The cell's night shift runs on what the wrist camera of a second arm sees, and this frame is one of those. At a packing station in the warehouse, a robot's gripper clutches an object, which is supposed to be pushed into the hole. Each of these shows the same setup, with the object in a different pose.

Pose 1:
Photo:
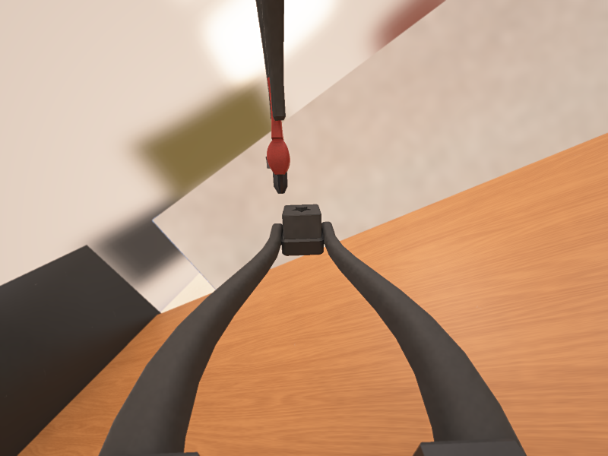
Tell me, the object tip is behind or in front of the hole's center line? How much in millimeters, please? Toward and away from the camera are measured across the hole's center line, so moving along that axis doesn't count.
29.6 mm behind
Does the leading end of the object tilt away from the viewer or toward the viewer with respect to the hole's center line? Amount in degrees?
10 degrees toward
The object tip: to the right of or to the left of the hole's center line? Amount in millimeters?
12.1 mm left
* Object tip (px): (281, 193)
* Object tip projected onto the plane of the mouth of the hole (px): (281, 198)
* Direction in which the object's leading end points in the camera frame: [0.04, 0.97, 0.22]
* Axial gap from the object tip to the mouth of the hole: 3.5 mm

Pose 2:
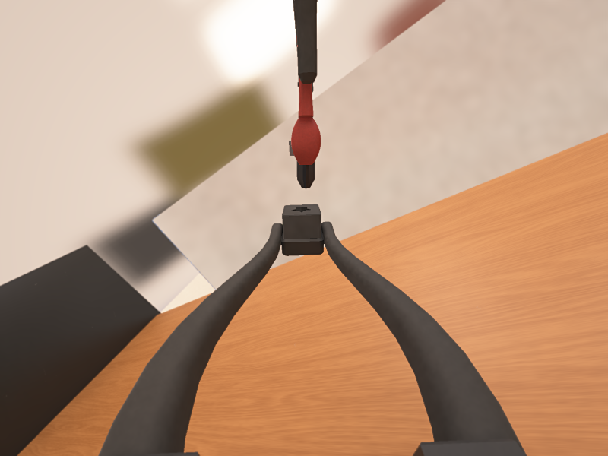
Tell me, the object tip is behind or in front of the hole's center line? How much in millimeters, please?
1.1 mm behind
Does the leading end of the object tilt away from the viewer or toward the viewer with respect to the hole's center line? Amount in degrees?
0 degrees
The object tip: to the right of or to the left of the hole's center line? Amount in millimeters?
2.9 mm right
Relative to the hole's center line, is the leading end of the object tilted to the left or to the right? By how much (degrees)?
1 degree left
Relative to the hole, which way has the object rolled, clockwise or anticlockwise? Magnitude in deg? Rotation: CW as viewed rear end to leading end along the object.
0 degrees
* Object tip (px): (305, 188)
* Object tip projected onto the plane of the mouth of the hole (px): (306, 208)
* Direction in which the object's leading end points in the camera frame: [0.01, 0.92, 0.39]
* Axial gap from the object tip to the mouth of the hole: 11.8 mm

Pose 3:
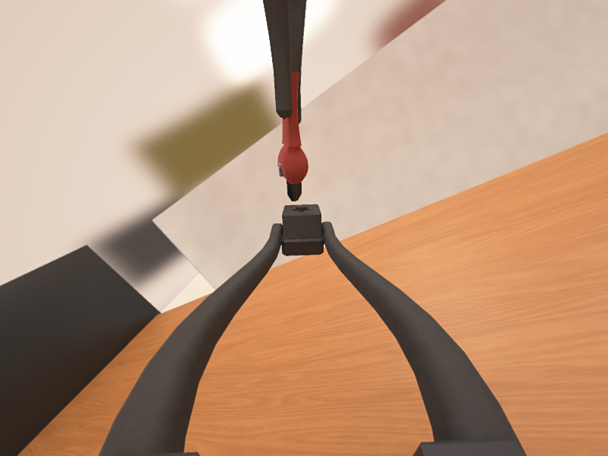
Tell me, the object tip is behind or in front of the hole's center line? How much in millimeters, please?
20.3 mm behind
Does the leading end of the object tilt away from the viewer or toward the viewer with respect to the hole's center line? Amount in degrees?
8 degrees away
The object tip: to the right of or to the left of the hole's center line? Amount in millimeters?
4.0 mm left
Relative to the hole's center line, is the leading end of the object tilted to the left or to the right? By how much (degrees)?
0 degrees
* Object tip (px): (294, 200)
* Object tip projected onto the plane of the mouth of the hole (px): (294, 201)
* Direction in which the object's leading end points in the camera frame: [0.03, 0.86, 0.50]
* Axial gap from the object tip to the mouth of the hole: 0.4 mm

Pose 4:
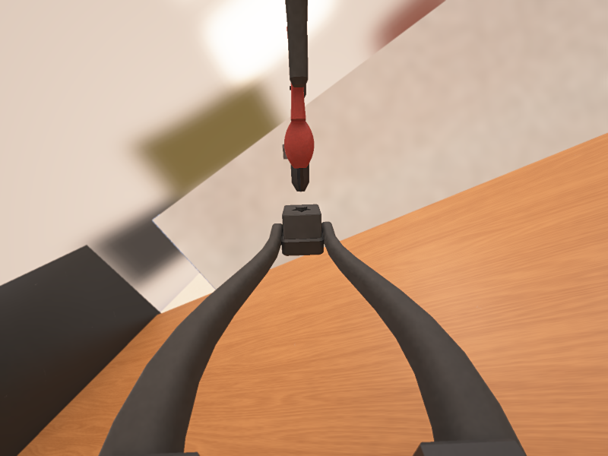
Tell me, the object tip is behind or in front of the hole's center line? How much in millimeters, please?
0.0 mm
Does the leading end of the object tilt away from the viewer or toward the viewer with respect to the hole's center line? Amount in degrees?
0 degrees
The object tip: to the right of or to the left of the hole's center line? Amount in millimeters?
0.0 mm
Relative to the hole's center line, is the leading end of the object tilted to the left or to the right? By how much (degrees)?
0 degrees
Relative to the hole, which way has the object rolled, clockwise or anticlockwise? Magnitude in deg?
0 degrees
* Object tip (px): (300, 191)
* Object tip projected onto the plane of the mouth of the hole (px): (301, 209)
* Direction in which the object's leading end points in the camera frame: [0.03, 0.92, 0.38]
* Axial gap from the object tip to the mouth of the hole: 10.4 mm

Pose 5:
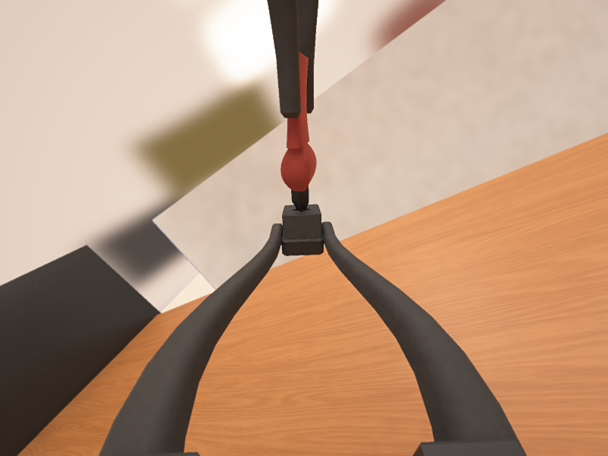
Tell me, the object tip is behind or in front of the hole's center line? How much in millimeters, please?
1.9 mm in front
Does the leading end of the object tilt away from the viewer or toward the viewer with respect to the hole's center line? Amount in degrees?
11 degrees away
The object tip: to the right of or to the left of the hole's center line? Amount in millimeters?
0.1 mm left
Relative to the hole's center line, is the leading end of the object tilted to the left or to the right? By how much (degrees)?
0 degrees
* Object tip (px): (301, 209)
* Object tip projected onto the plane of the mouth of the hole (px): (301, 210)
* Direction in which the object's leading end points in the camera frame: [0.03, 0.83, 0.55]
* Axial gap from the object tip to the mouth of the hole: 0.6 mm
